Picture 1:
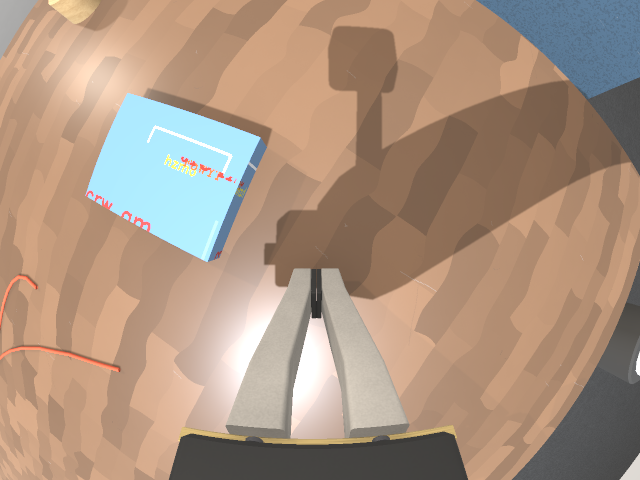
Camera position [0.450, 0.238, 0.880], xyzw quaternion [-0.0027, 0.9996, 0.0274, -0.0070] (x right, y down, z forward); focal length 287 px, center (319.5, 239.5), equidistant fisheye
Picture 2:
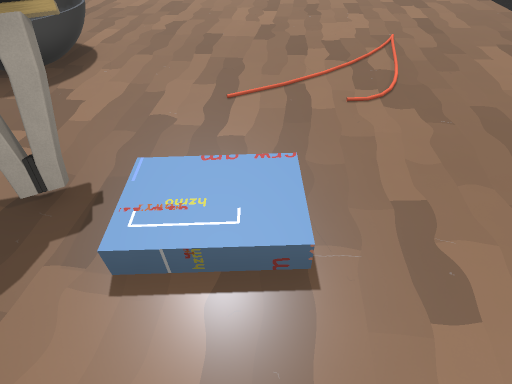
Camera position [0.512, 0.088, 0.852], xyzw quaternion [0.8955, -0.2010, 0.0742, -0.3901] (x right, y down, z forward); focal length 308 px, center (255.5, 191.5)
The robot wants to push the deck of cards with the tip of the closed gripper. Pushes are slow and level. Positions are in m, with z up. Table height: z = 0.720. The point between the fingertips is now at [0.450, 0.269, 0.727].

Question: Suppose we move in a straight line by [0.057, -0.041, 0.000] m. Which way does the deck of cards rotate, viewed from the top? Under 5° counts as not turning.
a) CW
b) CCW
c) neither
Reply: c

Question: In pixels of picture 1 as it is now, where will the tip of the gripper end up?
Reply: [213, 206]

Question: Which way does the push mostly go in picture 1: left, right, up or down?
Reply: left

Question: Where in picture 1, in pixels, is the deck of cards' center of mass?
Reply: [166, 170]
